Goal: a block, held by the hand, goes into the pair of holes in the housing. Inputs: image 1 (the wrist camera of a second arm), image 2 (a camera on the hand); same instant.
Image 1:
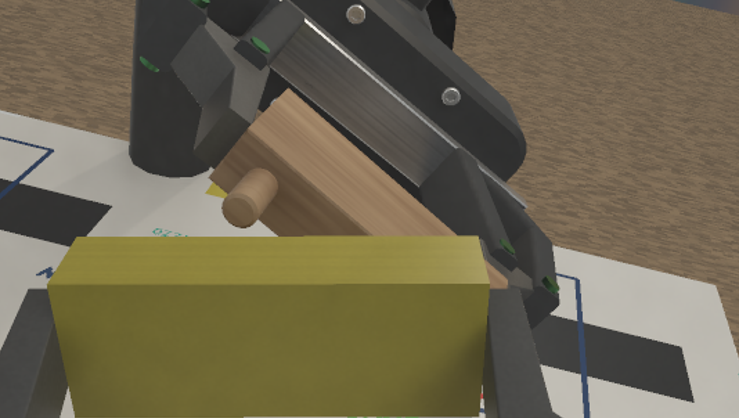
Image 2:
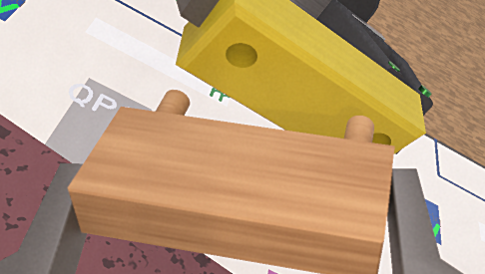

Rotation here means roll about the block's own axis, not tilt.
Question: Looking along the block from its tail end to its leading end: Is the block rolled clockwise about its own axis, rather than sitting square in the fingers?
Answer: yes

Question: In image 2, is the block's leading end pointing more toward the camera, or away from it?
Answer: away
